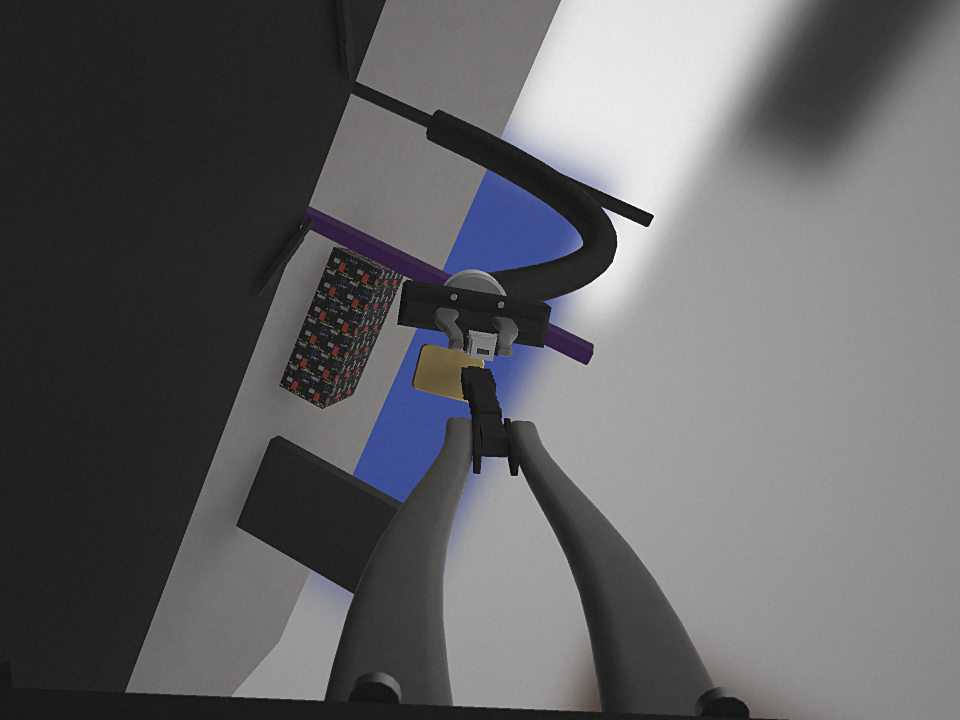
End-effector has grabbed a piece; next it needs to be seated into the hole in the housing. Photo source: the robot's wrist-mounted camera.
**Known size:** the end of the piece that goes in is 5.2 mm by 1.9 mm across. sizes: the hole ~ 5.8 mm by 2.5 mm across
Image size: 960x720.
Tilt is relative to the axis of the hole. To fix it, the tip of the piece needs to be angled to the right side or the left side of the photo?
It needs to be angled to the right side.
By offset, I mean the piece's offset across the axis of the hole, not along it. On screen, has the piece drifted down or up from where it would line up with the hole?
Down
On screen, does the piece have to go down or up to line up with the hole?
Up
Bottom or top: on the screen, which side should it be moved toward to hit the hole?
top
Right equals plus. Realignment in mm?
5 mm
